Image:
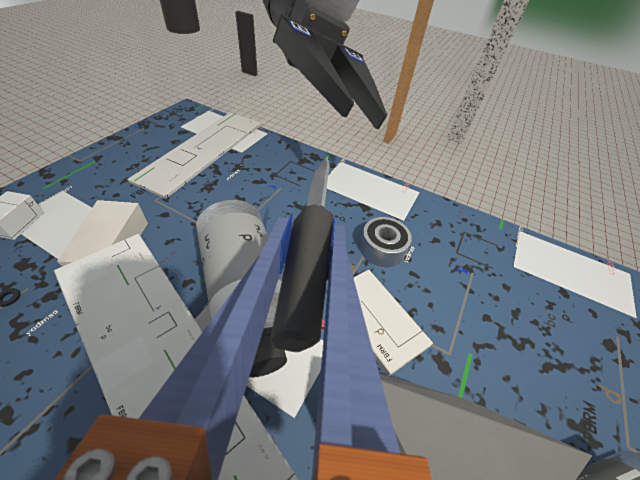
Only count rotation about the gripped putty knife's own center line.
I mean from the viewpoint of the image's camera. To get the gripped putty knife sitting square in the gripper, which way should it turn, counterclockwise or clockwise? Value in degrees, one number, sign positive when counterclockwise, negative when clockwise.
25
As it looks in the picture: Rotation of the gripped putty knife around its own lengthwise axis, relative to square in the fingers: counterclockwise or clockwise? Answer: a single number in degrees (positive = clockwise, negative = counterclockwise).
25
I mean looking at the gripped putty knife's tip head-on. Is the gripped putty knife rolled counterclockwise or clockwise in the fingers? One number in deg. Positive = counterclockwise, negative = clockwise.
25
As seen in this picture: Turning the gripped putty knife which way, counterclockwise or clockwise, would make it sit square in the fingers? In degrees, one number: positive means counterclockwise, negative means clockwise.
25
